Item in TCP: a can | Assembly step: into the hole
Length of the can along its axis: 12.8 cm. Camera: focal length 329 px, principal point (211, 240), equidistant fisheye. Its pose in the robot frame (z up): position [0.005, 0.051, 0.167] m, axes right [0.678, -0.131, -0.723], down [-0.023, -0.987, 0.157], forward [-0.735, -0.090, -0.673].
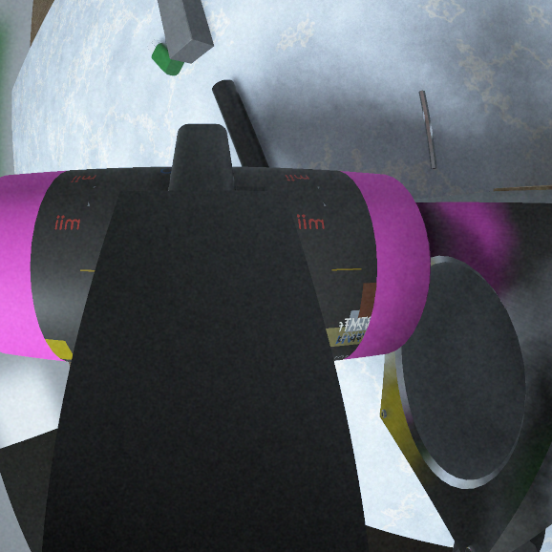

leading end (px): (379, 264)
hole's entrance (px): (443, 376)
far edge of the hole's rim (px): (398, 370)
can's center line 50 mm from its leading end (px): (238, 267)
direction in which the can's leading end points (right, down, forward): [1.00, 0.00, 0.03]
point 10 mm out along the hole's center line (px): (415, 384)
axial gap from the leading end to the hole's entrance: 7.1 mm
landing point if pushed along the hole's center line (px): (396, 261)
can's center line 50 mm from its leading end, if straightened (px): (238, 283)

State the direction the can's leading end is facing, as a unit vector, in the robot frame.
[0.66, -0.13, -0.74]

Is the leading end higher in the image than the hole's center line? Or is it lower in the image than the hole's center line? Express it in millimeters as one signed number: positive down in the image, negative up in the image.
-39.7

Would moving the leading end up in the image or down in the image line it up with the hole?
down

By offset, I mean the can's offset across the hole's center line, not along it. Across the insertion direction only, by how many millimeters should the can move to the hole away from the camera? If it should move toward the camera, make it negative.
-19.3 mm

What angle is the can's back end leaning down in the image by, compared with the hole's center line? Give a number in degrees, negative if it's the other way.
-4.5

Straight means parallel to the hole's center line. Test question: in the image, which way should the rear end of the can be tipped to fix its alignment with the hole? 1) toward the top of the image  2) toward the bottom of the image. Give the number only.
2

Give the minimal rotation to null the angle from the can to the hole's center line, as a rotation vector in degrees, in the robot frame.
[5, -6, 6]

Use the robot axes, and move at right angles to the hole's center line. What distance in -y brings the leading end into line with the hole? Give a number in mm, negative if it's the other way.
28.7

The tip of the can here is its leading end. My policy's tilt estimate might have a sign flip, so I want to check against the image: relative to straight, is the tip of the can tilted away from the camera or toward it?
The tip is tilted away from the camera.

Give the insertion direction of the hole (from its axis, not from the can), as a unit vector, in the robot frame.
[0.74, 0.00, -0.67]
